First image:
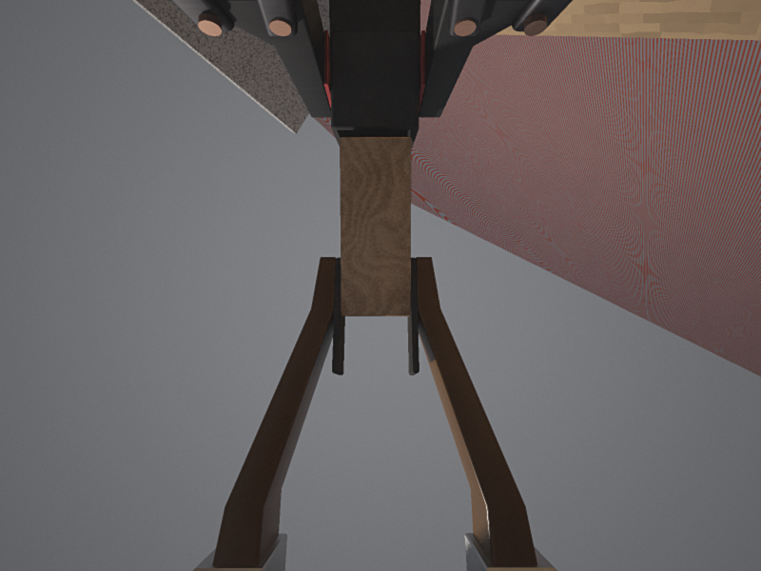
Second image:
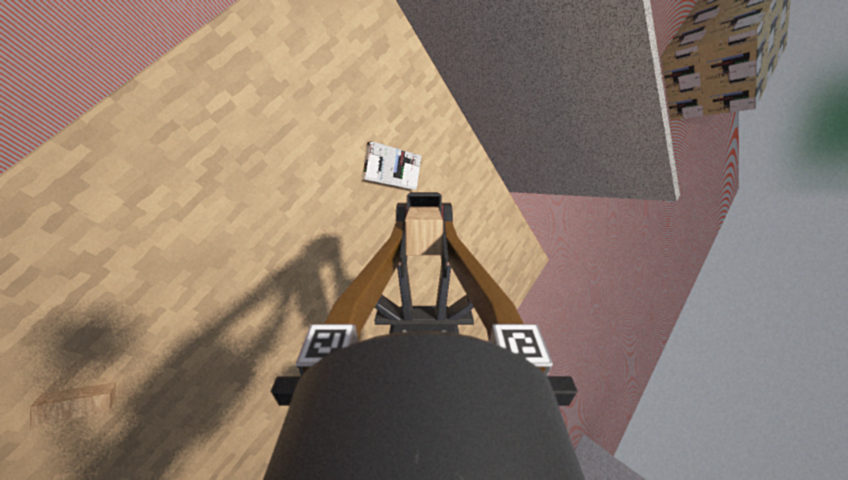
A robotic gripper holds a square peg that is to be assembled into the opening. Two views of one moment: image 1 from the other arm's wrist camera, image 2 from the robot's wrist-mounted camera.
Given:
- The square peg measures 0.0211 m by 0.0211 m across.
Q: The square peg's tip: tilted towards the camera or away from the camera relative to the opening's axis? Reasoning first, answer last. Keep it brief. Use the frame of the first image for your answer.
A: Tip at (375, 147)
50 mm back along its center line: (376, 302)
If it were straight, that would be at (376, 300)
The difference has a component of 1.4 px towards the camera
At about 0.52 px/mm, that's 1.4 / 0.52 = 2.7 mm
Its tail end leans asin(2.7 / 50) = 3° that way, so its tip points away from the camera
Final answer: Away

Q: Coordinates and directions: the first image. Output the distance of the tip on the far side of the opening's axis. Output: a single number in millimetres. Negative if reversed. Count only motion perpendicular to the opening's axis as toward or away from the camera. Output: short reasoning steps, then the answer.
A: Tip at (375, 147), opening at (375, 140)
Gap along the axis ≈ 4.2 mm
Pushed straight in, it lands at (375, 134)
Its miss has a component of 6.2 px towards the camera
Scale that way ≈ 0.87 px/mm
Offset = 6.2 / 0.87 = 7.1 mm
Final answer: -7.1
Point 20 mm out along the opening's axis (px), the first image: (375, 200)
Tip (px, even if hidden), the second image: (424, 221)
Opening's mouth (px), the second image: (424, 211)
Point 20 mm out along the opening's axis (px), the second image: (424, 214)
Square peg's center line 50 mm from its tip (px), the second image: (424, 236)
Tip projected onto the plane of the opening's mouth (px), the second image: (423, 220)

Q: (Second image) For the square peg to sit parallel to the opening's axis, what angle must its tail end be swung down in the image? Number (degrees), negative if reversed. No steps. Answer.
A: -3
